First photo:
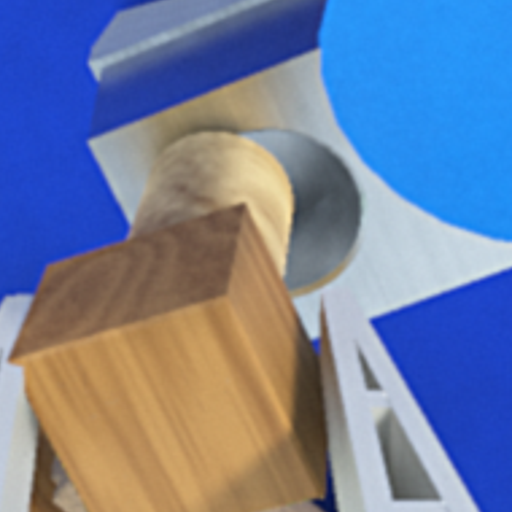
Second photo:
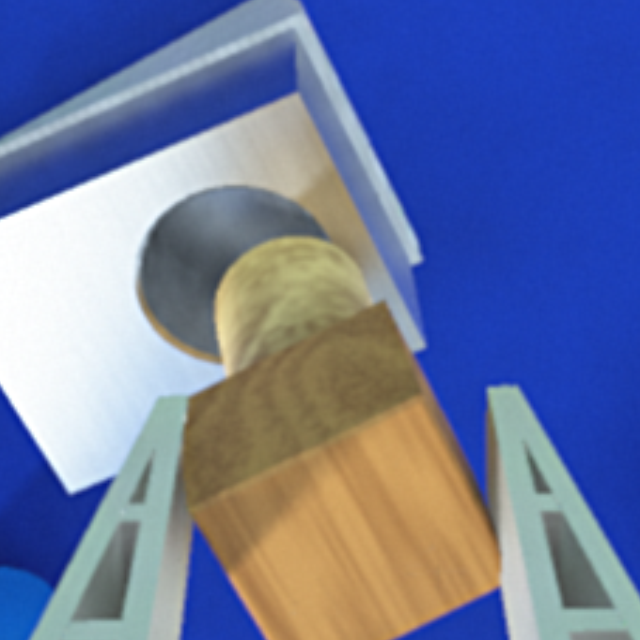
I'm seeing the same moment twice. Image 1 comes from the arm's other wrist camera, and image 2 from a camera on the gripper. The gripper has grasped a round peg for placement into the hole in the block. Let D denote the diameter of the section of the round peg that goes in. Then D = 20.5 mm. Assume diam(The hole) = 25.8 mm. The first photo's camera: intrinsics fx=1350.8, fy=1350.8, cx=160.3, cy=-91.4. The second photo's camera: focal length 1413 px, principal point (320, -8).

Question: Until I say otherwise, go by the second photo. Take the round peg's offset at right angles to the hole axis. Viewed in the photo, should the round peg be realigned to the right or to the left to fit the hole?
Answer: Left

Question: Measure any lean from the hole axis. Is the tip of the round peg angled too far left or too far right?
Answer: Too far left

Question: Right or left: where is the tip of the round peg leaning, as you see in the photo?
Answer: left

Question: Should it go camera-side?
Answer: Yes.
